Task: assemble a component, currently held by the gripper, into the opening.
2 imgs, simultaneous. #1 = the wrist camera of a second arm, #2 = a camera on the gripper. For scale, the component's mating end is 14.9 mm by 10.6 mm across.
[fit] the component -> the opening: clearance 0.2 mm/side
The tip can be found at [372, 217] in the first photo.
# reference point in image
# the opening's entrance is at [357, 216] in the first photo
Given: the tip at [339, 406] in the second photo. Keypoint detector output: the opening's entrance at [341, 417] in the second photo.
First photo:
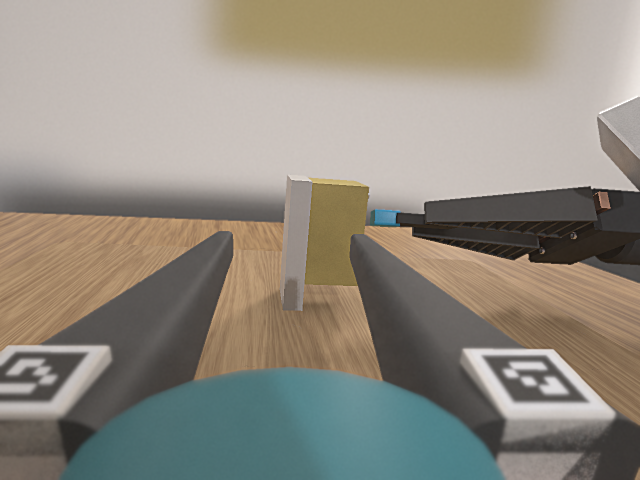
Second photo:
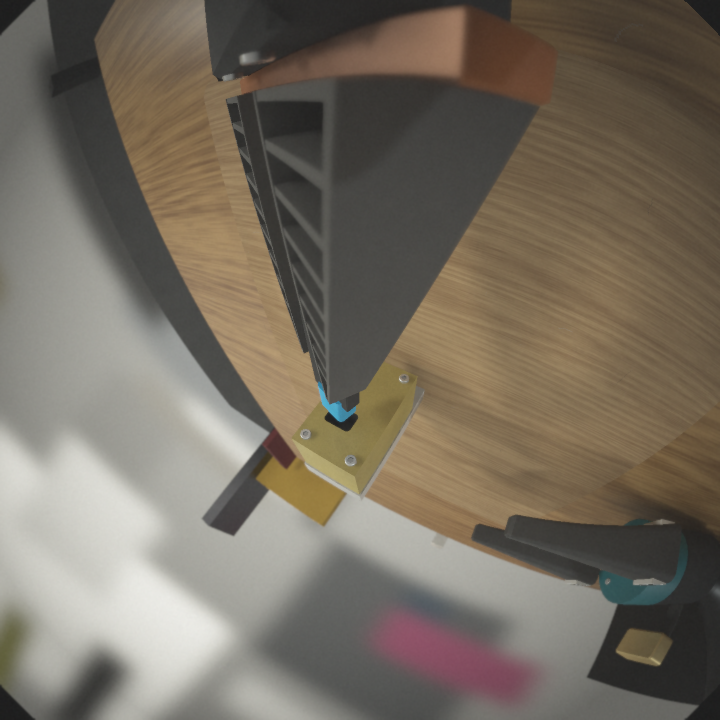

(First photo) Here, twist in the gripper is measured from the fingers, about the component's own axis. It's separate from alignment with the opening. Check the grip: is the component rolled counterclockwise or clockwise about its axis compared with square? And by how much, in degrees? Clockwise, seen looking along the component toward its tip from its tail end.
counterclockwise, 16°
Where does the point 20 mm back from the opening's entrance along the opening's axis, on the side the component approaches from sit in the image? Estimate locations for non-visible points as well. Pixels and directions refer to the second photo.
[336, 396]
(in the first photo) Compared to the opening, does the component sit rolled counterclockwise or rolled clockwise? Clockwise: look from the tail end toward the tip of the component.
clockwise
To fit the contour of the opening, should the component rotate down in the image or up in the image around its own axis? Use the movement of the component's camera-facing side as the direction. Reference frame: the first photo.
down
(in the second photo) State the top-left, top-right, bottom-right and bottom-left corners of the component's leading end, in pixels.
[321, 403], [337, 391], [357, 410], [340, 423]
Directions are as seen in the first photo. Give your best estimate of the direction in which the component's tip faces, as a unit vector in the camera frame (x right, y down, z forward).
[-0.99, -0.06, -0.09]
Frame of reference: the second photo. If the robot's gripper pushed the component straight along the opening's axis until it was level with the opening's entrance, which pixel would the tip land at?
[341, 417]
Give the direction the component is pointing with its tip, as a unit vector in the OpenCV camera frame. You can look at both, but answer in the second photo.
[0.01, 0.61, 0.79]
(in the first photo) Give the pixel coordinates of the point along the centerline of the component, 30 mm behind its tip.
[415, 220]
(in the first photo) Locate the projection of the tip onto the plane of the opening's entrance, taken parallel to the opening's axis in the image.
[357, 216]
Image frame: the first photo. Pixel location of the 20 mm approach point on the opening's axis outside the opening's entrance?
[385, 218]
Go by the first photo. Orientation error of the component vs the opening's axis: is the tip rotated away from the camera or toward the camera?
away
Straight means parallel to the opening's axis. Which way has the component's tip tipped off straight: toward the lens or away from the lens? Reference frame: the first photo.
Away from the lens, by 3°.
